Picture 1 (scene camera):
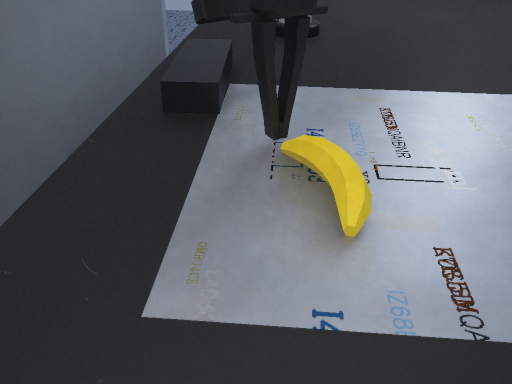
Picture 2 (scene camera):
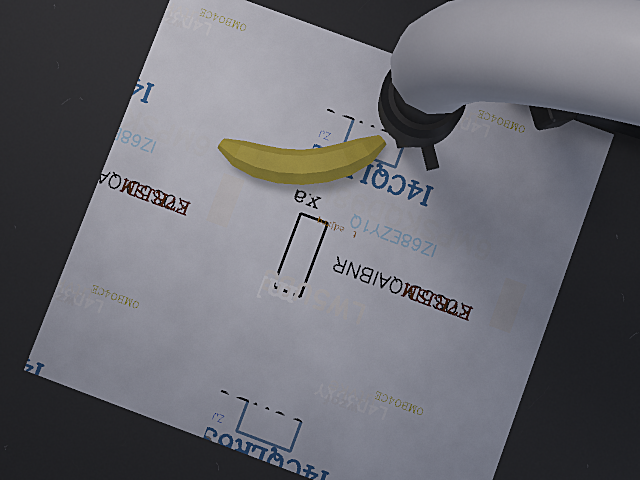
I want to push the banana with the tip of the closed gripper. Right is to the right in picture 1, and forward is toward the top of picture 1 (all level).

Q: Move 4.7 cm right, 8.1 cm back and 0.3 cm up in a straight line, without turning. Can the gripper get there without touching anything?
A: No
